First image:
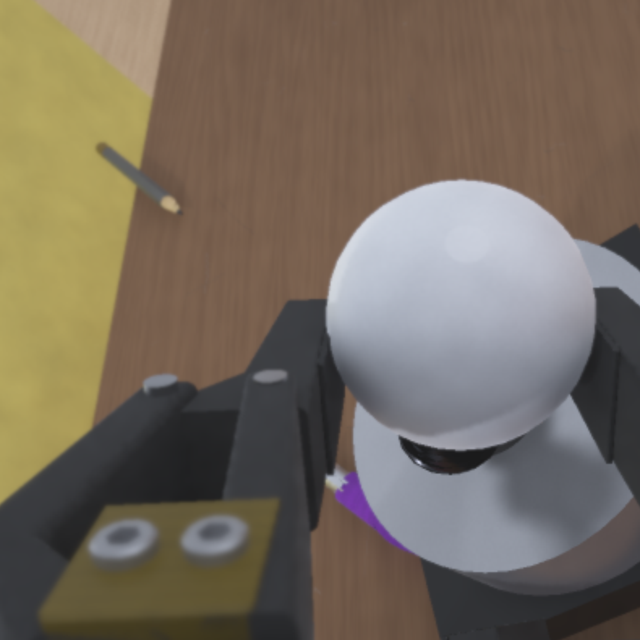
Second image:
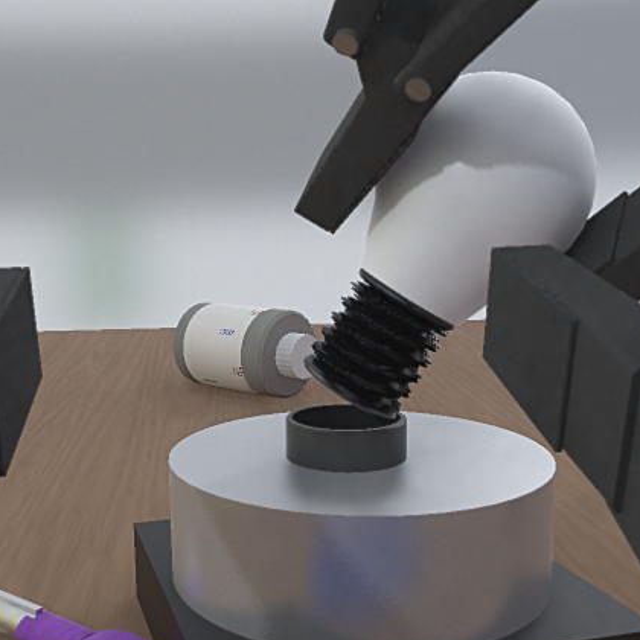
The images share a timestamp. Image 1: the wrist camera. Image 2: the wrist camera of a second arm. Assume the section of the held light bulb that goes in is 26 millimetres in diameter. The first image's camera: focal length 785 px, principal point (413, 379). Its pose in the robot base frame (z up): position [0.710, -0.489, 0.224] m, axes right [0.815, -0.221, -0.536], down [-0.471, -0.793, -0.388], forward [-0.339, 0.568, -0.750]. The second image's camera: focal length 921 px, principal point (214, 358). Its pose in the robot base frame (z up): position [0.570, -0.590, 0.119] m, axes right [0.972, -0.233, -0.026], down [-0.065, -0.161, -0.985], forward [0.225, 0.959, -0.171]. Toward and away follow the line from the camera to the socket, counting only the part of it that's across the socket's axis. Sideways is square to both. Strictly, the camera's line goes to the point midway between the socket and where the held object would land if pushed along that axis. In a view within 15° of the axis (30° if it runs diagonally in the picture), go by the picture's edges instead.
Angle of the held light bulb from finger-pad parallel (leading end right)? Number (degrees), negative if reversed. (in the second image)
0.0

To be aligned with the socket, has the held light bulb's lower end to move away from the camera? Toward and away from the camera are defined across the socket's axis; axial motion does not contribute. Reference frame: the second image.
yes

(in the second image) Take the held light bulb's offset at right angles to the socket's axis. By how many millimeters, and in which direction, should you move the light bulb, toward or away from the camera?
14 mm away from the camera

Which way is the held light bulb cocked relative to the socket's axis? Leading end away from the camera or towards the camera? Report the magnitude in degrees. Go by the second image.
0.5° away

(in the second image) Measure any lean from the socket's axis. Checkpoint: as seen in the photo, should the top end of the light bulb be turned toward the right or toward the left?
left

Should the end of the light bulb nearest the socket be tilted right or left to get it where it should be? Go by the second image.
right

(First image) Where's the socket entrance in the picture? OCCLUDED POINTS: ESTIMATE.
(470, 389)

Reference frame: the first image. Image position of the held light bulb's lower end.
(449, 425)

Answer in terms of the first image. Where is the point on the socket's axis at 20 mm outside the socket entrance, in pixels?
(430, 357)

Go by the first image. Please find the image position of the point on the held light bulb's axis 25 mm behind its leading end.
(453, 384)

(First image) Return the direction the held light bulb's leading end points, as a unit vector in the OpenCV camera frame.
[0.01, 0.40, 0.92]

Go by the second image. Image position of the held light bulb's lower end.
(347, 389)

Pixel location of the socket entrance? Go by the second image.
(345, 416)

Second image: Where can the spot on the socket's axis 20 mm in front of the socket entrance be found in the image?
(345, 337)

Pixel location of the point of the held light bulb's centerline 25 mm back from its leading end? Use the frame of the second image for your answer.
(406, 298)

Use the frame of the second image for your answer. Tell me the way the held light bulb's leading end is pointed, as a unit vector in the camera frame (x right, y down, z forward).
[-0.50, 0.83, 0.23]

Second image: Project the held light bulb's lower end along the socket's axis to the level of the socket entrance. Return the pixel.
(347, 430)

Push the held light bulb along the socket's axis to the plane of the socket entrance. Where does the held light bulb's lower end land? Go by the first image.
(468, 438)

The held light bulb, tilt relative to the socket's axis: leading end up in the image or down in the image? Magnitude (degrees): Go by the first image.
18.9° down
